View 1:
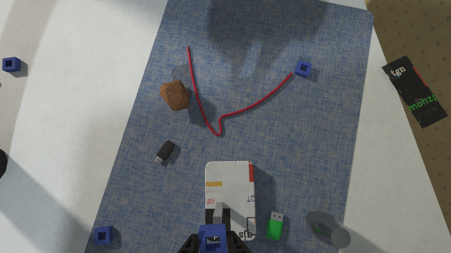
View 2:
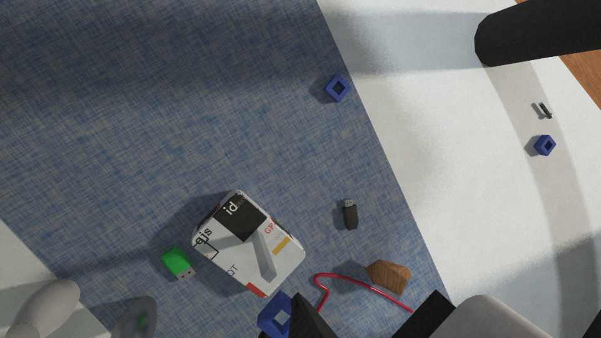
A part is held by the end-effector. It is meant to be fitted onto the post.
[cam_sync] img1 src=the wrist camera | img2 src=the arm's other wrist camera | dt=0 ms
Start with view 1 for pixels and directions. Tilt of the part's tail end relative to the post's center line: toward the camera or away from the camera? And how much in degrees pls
away, 11.4°
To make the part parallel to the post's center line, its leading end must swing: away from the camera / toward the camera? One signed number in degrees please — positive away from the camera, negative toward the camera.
11.4
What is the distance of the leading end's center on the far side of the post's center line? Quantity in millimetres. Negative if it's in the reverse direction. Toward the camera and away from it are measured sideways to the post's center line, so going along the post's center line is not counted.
0
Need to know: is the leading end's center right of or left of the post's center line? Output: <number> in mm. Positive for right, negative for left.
-1
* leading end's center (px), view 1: (213, 236)
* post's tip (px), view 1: (216, 221)
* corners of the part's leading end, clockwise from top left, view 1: (199, 224), (225, 223), (227, 248), (201, 250)
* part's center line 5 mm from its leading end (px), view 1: (213, 241)
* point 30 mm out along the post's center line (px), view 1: (214, 233)
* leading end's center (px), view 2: (281, 313)
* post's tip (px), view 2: (269, 276)
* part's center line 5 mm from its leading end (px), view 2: (282, 318)
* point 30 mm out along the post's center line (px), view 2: (279, 307)
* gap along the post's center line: 36 mm
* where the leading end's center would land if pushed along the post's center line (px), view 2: (269, 274)
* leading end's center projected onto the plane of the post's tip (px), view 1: (216, 221)
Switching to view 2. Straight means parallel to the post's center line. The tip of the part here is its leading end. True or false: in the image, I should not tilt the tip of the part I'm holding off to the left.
False
